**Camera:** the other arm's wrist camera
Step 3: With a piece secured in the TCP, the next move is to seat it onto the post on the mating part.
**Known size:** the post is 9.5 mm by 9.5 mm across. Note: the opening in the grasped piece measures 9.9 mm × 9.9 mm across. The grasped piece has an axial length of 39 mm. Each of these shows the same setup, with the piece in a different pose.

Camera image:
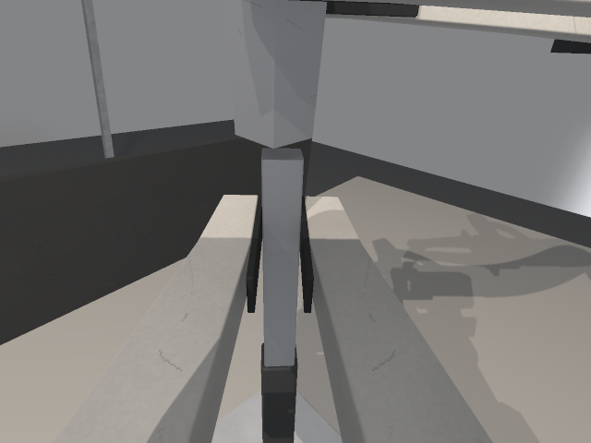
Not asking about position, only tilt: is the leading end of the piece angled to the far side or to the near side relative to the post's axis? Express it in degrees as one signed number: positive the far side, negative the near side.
+17

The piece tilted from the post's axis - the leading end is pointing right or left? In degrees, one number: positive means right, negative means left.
-1

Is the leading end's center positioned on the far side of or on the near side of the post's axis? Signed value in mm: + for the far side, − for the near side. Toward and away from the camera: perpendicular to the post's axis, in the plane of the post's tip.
0.0

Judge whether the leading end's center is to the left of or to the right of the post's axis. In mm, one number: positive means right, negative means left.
-1.8

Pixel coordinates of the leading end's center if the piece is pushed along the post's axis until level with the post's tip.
(274, 153)

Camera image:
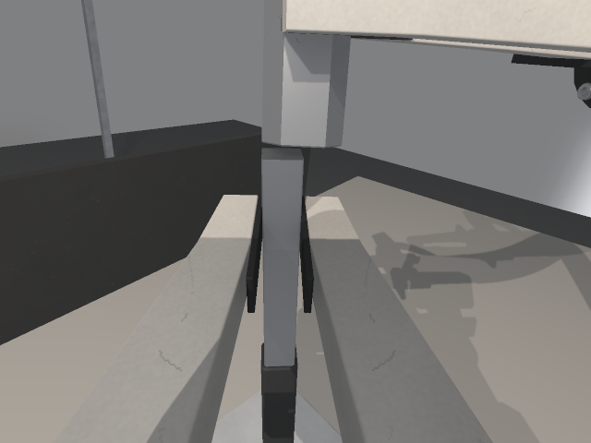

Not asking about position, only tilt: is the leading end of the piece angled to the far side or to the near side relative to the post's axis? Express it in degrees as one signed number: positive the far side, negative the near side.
-11

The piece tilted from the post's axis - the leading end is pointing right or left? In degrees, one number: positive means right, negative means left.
-1

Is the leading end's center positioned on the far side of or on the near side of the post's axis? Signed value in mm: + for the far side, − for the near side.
+2.4

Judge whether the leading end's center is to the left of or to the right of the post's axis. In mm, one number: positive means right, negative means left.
+4.6

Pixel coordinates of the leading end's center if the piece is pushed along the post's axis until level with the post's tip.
(301, 151)

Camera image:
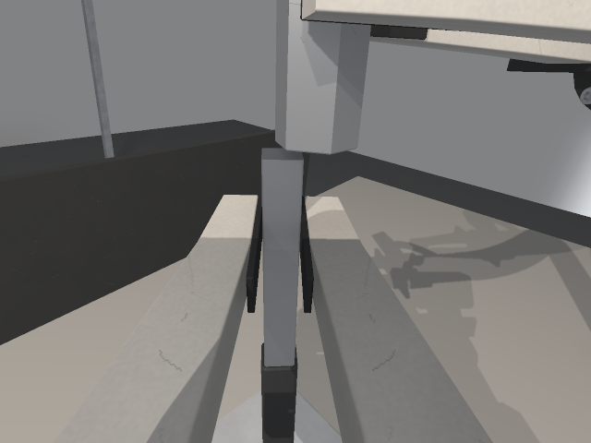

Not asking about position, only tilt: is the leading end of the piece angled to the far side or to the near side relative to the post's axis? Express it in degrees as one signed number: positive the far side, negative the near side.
-3

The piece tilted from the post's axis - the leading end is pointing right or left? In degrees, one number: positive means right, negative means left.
0

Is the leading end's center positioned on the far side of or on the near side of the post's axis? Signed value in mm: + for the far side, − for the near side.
-1.0

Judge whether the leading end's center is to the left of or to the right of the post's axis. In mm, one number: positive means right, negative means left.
+7.6

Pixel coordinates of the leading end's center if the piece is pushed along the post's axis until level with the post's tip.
(314, 156)

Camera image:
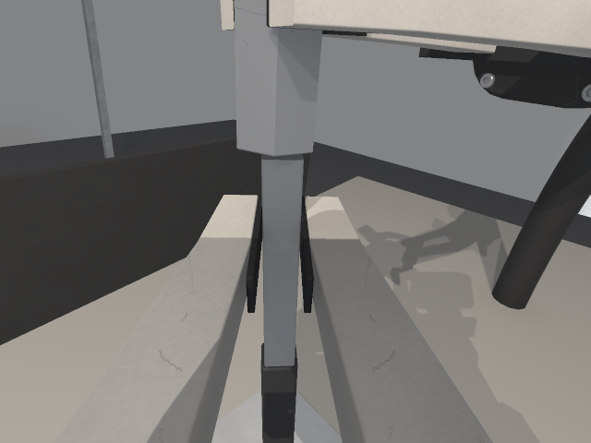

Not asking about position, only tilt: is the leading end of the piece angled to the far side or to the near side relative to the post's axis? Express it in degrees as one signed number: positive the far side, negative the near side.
-2

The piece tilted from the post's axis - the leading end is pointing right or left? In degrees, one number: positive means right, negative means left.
-1

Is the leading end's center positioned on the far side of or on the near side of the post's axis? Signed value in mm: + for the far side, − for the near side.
-0.1

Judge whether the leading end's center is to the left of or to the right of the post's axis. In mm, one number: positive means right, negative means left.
-1.5

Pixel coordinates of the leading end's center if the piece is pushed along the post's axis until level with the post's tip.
(275, 153)

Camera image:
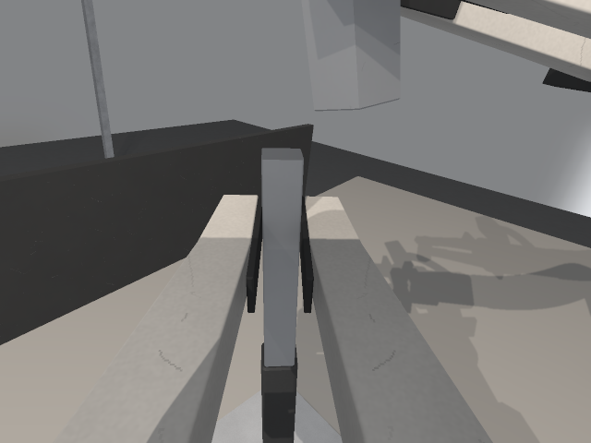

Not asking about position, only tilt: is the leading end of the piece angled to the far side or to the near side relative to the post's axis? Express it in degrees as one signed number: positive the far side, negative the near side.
+1

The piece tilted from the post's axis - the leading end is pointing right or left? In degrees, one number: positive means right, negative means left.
+10

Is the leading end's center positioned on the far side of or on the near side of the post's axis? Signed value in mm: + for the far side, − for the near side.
-3.2

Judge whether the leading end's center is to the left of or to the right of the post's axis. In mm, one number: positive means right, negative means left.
+15.2

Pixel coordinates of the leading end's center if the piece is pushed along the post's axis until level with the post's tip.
(348, 161)

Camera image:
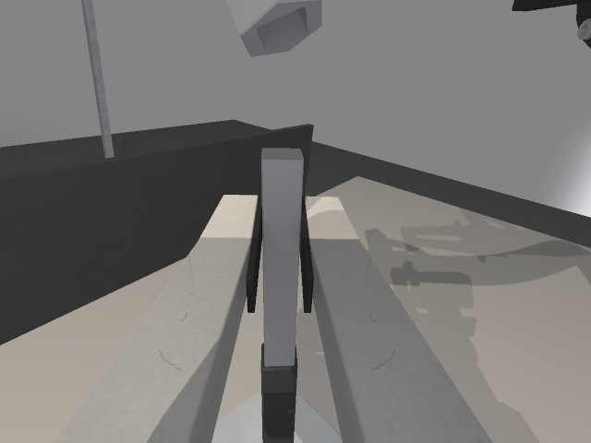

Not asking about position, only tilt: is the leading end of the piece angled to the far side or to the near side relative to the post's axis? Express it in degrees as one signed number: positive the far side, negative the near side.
-28

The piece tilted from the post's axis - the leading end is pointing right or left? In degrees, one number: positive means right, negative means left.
+22

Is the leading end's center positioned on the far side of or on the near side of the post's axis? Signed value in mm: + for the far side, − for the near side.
-0.1

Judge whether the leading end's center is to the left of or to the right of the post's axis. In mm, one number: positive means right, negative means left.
0.0

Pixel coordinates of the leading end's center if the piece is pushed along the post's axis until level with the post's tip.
(281, 153)

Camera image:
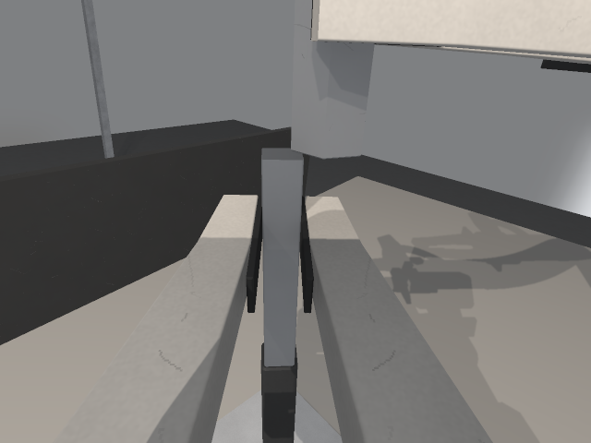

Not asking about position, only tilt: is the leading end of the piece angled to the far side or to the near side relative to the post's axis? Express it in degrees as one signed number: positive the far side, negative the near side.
0

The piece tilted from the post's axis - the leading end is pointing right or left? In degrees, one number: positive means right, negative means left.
0

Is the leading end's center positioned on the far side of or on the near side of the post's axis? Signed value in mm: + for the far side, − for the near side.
+5.8

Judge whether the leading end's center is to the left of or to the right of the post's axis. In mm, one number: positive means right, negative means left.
+10.8

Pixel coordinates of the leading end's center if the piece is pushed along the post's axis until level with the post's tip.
(327, 149)

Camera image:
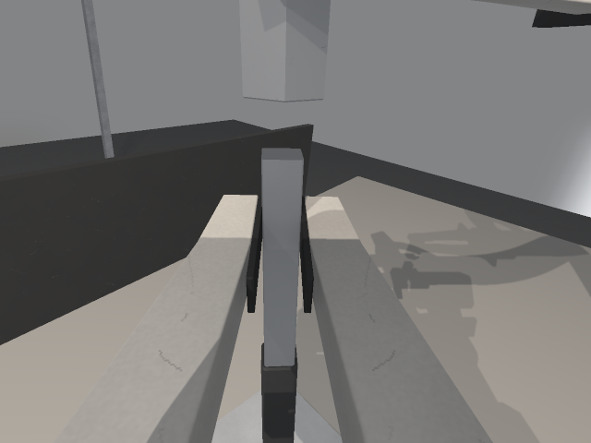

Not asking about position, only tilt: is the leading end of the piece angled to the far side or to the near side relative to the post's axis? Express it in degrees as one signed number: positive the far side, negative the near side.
0

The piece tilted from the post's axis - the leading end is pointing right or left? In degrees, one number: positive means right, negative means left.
0

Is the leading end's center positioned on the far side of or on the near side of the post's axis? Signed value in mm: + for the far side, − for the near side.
0.0

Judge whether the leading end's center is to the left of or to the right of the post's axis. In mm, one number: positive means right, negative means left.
0.0

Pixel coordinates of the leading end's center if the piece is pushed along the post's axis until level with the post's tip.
(282, 153)
